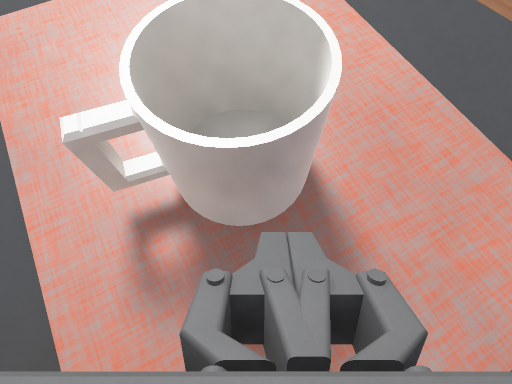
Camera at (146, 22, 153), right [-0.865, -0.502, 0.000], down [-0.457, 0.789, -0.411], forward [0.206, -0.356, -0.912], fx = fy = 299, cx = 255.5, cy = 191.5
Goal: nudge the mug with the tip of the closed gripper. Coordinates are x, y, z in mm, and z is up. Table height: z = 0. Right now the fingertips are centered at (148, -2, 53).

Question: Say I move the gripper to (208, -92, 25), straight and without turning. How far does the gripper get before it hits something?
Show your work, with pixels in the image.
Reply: Path of the gripper's tip: (285, 254) to (262, 76)
Height above the table: 53 mm to 25 mm
After 24 mm, a finger hits the mug at (257, 177).
Answer: About 24 mm

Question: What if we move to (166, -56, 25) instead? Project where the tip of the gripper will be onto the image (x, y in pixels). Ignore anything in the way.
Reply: (299, 155)

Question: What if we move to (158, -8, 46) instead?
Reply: (267, 231)
